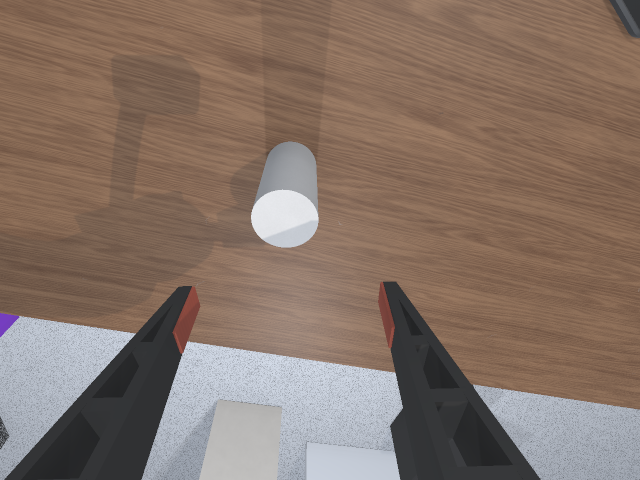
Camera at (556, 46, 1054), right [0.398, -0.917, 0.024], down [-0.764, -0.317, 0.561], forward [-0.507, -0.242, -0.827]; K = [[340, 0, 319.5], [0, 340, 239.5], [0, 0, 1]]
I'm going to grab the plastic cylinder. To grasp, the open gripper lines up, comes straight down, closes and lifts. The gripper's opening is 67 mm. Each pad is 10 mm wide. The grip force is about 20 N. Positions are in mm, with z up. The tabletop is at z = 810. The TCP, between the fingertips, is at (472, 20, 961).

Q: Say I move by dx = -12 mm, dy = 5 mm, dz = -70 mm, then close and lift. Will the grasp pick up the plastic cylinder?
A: No

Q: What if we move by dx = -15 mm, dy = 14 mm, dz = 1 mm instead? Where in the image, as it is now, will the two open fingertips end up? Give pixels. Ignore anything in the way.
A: (152, 316) and (329, 312)

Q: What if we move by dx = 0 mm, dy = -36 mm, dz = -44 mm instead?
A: (293, 254) and (426, 251)
